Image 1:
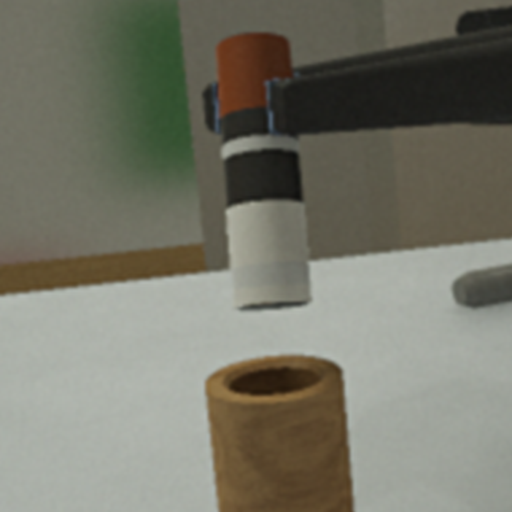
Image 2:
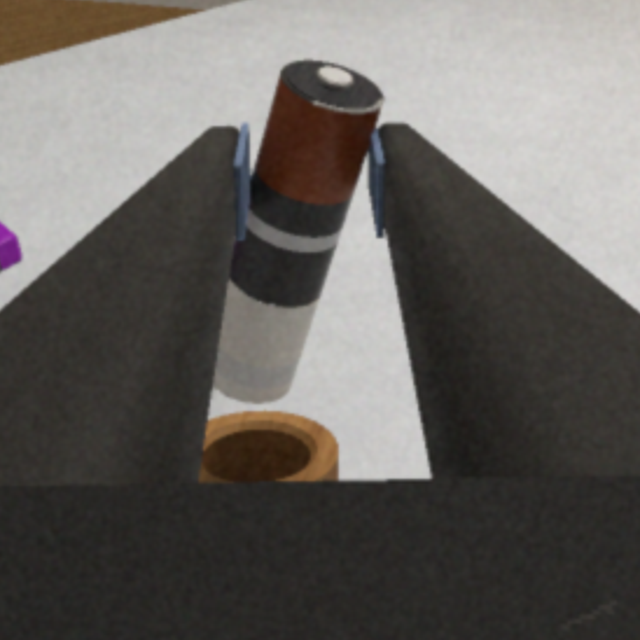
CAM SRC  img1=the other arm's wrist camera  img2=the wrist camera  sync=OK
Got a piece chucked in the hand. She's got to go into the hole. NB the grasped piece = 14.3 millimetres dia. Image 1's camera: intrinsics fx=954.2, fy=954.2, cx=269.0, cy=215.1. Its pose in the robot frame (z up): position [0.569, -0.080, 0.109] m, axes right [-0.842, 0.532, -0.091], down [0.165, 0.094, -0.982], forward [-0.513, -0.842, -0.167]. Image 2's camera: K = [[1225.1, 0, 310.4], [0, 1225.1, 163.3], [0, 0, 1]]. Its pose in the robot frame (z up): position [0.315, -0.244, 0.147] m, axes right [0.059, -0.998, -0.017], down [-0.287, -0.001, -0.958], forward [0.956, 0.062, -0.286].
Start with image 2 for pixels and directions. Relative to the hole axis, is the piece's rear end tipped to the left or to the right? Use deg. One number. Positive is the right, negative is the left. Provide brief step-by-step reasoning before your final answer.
Tip at [245, 373]
50 mm back along its center line: [333, 83]
If it were straight, that would be at [234, 47]
The difference has a component of 94.8 px to the right
At about 7.36 px/mm, that's 94.8 / 7.36 = 12.9 mm
Its rear end leans asin(12.9 / 50) = 15° that way, so its tip points to the left
Answer: 15
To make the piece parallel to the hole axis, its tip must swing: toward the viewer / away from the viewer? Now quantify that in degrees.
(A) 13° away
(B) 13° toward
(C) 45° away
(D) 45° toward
B
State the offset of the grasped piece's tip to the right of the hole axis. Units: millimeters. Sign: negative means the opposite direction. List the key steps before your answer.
Tip at [245, 373], hole at [255, 450]
Gap along the axis ≈ 13.4 mm
Pushed straight in, it lands at [248, 452]
Its miss has a component of 7.3 px to the left
Scale that way ≈ 6.48 px/mm
Offset = 7.3 / 6.48 = 1.1 mm
Answer: -1.1
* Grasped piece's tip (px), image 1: [273, 307]
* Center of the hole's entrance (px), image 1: [273, 377]
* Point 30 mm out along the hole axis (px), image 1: [258, 216]
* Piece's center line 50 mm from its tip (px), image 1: [252, 44]
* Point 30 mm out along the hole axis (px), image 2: [250, 269]
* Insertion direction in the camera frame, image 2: [0.02, 0.96, 0.29]
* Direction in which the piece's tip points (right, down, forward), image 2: [-0.26, 0.85, 0.47]
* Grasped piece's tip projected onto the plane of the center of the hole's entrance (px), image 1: [279, 377]
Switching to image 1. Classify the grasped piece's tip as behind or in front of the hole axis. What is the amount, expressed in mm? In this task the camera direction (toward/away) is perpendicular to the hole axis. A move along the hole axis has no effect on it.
In front, 0.6 mm
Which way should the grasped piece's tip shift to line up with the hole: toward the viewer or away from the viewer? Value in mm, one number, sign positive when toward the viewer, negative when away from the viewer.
-0.6
